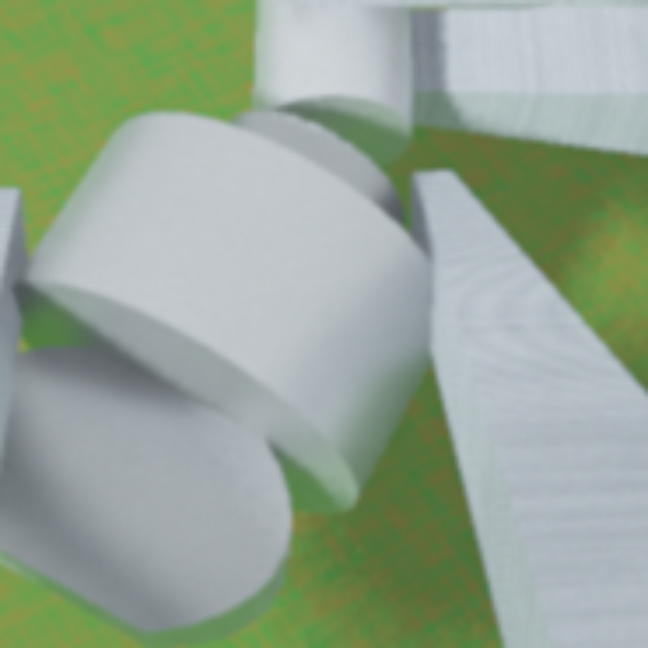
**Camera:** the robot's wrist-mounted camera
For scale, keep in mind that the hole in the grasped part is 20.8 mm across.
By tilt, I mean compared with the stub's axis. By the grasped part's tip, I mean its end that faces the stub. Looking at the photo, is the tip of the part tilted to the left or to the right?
To the right.

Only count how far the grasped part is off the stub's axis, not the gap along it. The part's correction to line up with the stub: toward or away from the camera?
Away

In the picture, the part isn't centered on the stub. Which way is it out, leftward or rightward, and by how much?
Leftward, 2 mm
